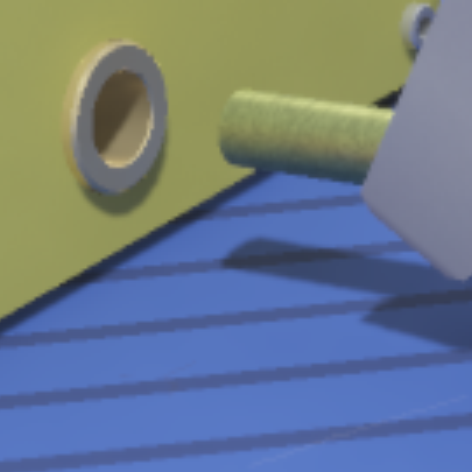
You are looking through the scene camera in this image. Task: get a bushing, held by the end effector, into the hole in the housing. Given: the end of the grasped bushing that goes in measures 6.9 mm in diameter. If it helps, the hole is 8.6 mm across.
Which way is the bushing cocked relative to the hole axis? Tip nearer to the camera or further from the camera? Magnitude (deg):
0.0°
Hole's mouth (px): [122, 118]
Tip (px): [241, 127]
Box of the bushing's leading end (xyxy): [218, 89, 264, 166]
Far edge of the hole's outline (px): [151, 122]
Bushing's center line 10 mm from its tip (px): [334, 141]
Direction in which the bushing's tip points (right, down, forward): [-0.84, -0.13, 0.53]
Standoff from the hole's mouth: 13.3 mm
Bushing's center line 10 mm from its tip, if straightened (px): [334, 141]
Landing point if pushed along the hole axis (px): [122, 110]
